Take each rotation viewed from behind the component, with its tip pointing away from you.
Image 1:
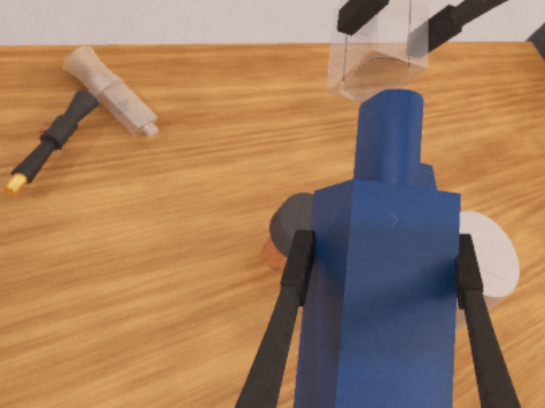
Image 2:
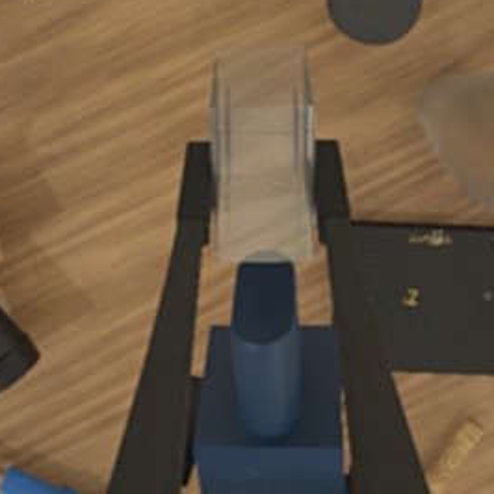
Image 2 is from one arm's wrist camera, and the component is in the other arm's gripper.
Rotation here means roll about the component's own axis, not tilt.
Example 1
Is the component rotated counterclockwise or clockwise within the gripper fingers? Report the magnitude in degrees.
25 degrees clockwise
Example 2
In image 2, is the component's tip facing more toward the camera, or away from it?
Toward
